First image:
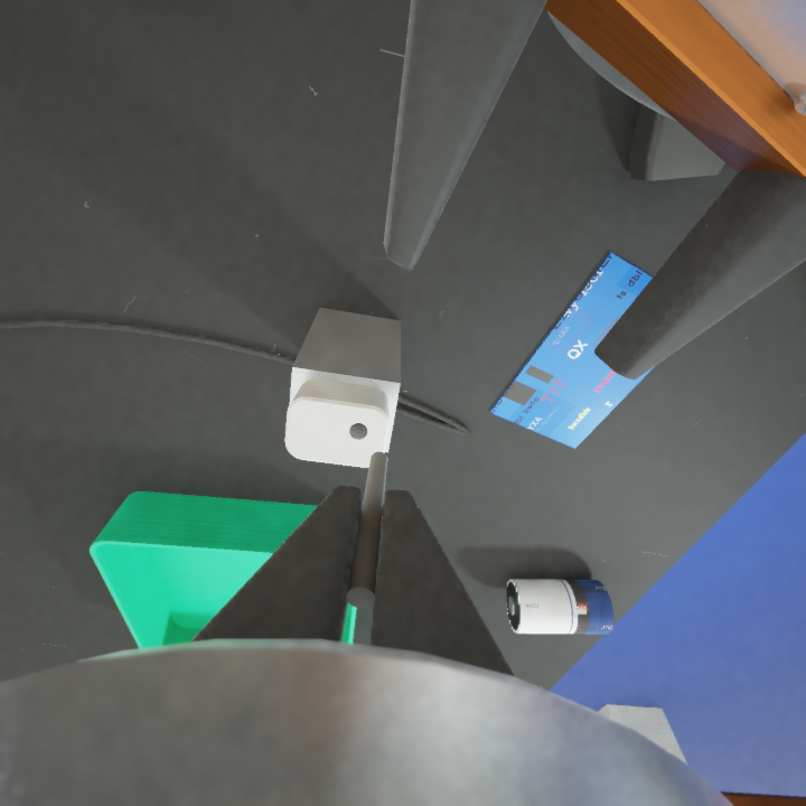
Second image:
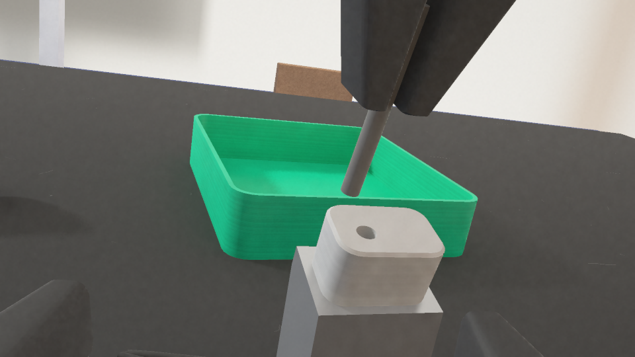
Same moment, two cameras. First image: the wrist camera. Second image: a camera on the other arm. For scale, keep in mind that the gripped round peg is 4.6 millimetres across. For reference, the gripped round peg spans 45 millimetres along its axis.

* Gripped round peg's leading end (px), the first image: [379, 459]
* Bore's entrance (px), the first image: [358, 431]
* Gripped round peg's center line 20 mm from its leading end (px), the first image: [373, 503]
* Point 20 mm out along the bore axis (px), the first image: [353, 466]
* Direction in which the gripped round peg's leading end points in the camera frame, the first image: [0.01, -0.36, 0.93]
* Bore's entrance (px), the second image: [366, 232]
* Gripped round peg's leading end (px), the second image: [349, 191]
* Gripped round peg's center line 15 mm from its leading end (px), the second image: [369, 136]
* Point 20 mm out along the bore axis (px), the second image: [390, 164]
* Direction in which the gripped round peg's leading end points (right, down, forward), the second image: [-0.27, 0.84, 0.48]
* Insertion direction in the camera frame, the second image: [-0.22, 0.83, 0.51]
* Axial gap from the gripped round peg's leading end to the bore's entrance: 10.3 mm
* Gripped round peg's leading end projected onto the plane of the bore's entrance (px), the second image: [339, 225]
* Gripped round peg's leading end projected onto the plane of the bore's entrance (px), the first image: [379, 441]
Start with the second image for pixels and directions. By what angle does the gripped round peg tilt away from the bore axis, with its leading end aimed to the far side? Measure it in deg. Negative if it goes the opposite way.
-2
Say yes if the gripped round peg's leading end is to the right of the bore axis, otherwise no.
No
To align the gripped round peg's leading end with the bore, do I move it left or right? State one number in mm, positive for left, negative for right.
-6.9
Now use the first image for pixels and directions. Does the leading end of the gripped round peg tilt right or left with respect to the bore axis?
Right
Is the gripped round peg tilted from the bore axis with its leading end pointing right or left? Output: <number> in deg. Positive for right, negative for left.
3
